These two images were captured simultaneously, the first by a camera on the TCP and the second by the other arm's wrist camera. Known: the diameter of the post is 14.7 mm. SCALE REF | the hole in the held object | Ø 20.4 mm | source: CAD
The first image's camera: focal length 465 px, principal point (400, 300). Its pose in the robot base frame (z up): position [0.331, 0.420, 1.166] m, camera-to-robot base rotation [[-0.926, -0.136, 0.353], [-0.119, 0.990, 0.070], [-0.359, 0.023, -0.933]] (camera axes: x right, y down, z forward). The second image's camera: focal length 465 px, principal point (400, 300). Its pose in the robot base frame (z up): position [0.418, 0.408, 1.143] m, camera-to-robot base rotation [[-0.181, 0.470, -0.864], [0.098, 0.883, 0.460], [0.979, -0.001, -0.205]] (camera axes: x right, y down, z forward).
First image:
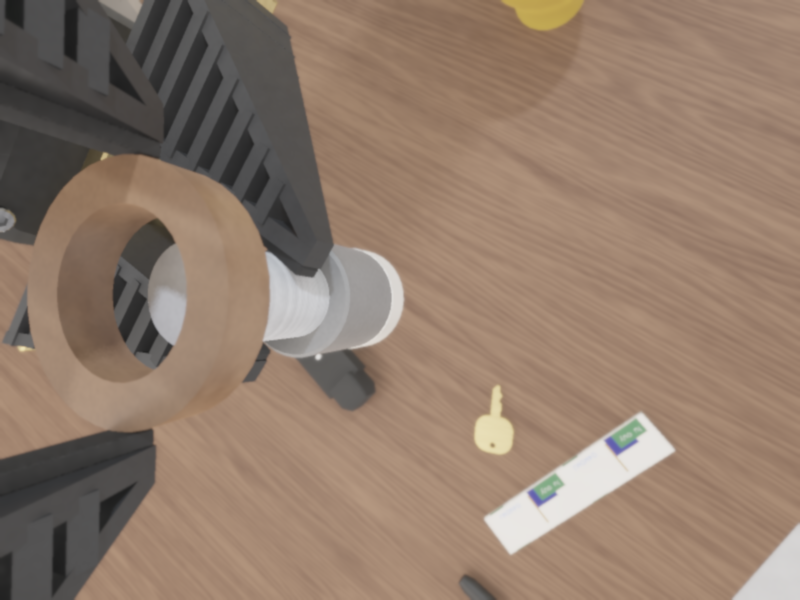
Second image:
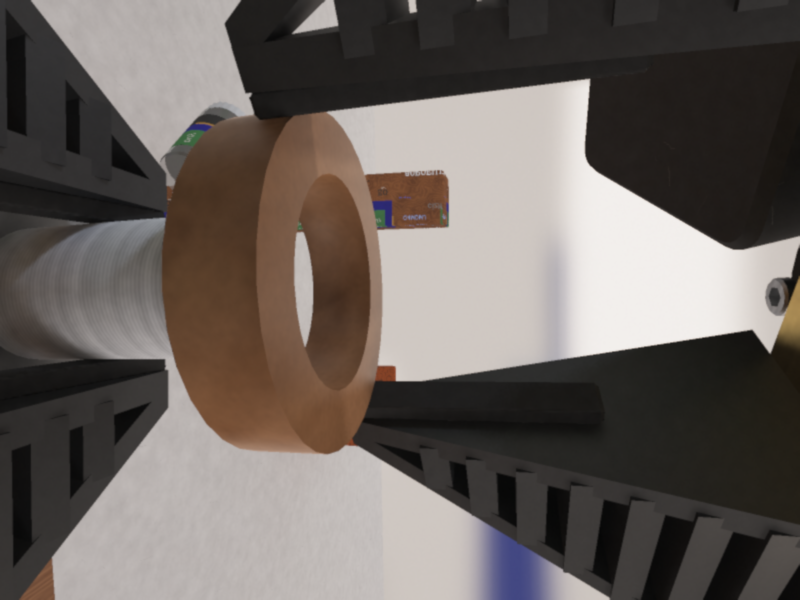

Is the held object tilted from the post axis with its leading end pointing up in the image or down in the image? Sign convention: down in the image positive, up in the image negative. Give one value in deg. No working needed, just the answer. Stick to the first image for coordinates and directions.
0
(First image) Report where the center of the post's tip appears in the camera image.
(188, 294)
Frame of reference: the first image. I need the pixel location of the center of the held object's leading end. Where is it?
(169, 294)
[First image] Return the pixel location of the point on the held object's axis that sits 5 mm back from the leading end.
(134, 293)
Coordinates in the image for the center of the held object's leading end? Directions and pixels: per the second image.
(272, 285)
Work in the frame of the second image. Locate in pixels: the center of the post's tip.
(245, 285)
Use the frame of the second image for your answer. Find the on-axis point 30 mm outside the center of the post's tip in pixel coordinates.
(555, 273)
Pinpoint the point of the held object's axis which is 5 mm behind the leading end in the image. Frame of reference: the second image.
(319, 283)
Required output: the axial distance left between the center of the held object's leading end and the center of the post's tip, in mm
3 mm
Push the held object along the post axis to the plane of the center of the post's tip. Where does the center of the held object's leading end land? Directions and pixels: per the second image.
(244, 286)
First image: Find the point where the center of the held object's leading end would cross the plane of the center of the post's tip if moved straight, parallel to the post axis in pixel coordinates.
(187, 294)
